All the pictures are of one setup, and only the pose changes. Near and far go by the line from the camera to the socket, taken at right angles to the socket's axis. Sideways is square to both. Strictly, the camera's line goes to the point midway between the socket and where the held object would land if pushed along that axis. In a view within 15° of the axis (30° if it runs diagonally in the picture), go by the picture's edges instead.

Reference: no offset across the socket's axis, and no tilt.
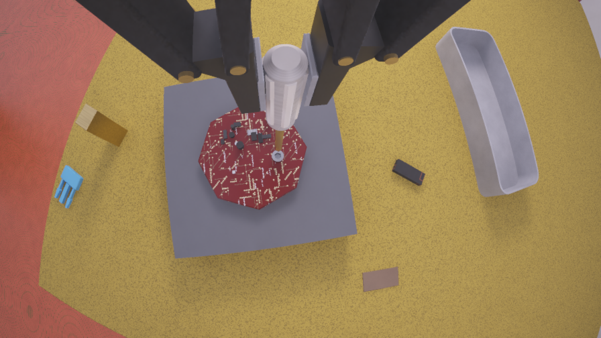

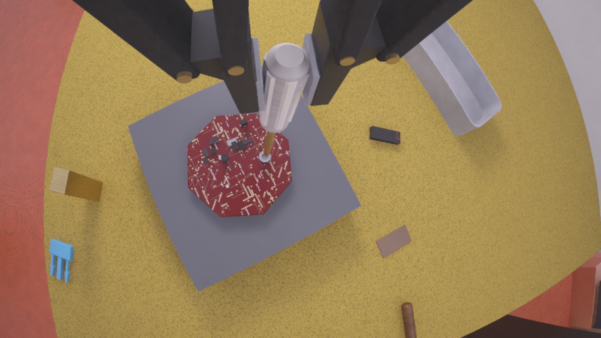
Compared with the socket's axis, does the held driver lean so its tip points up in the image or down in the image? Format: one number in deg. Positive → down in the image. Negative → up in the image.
0.0
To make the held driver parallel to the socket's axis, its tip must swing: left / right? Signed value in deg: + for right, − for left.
0.0
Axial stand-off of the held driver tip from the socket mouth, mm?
Hard to tell from nearly end-on: roughly 17 to 43 mm. A look from the side would help.

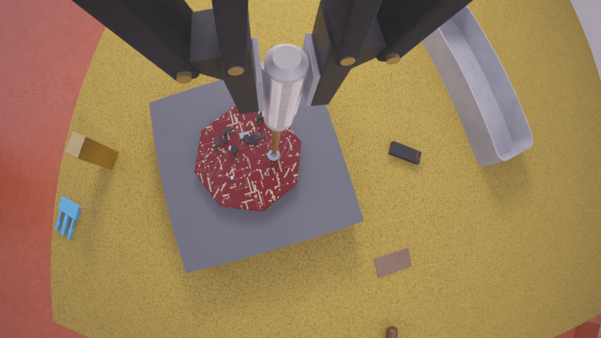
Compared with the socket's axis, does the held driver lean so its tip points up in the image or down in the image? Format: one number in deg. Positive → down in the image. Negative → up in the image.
0.6
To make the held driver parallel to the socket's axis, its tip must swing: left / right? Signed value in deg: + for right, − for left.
1.5
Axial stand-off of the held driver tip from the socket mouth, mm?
Hard to tell from nearly end-on: roughly 15 to 40 mm. A look from the side would help.

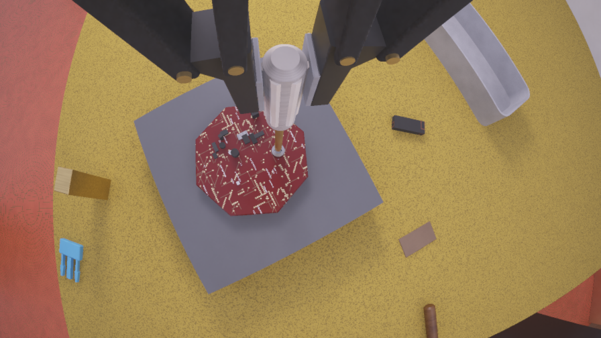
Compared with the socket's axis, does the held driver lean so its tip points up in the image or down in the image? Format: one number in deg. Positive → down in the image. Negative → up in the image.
0.0
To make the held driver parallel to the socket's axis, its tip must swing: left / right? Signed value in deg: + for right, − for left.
0.0
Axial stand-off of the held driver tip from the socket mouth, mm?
Hard to tell from nearly end-on: roughly 0 to 21 mm. A look from the side would help.

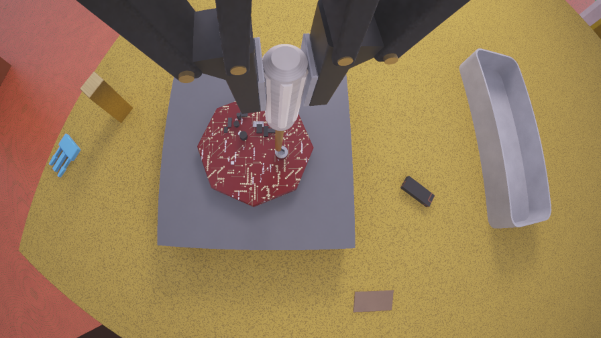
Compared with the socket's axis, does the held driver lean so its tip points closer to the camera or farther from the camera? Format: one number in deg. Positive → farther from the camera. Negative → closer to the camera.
2.4
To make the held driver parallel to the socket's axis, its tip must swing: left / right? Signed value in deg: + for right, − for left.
0.3
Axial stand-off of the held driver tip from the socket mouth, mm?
Hard to tell at this size: roughly 1 to 25 mm. A closer look would settle it.

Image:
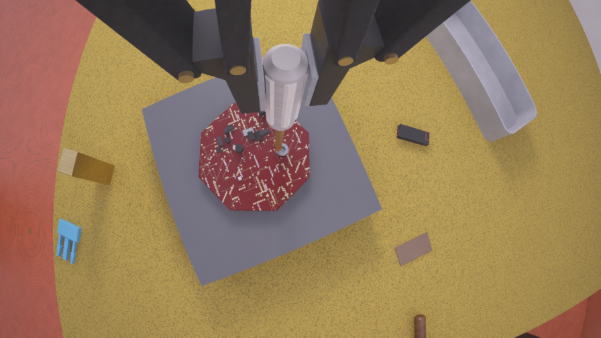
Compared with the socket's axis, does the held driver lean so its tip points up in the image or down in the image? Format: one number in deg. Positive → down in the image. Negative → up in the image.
0.0
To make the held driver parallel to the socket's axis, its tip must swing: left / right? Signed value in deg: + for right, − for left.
0.0
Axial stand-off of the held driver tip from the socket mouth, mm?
Hard to tell from nearly end-on: roughly 0 to 23 mm. A look from the side would help.

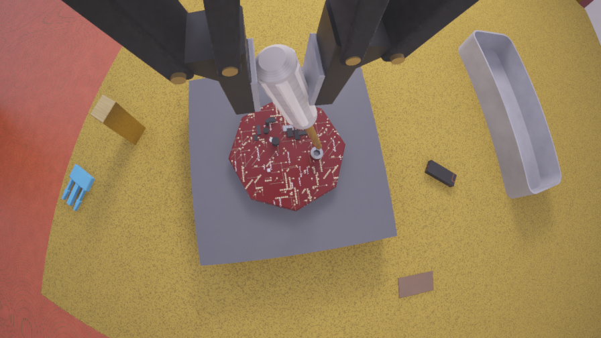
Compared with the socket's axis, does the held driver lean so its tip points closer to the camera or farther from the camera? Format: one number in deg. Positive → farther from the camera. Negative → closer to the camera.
10.3
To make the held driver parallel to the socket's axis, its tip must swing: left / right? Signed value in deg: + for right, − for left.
-12.1
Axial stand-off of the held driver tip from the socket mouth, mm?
Hard to tell at this size: roughly 3 to 28 mm. A closer look would settle it.

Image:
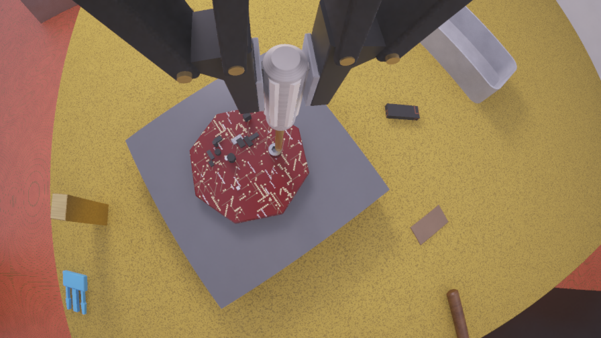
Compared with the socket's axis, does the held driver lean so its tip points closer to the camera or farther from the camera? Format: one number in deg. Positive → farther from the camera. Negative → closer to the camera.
4.0
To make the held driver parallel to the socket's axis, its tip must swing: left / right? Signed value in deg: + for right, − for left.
0.9
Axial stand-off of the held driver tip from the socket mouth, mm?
Hard to tell at this size: roughly 0 to 14 mm. A closer look would settle it.
